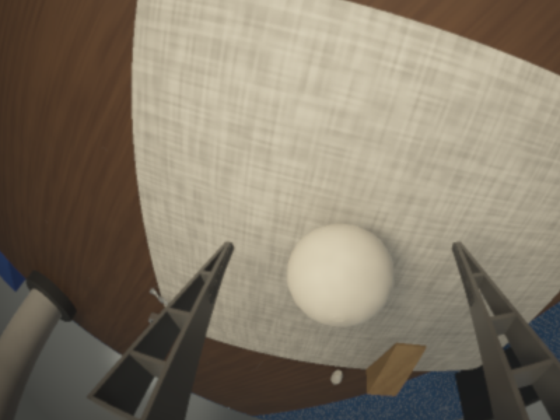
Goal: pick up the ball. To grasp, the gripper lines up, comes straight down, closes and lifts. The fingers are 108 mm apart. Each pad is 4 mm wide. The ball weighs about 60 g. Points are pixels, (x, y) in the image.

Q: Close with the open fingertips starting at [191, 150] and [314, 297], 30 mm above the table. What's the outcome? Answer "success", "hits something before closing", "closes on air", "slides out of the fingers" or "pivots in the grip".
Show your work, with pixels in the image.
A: Way in: a finger hits the ball at [315, 315].
Answer: hits something before closing
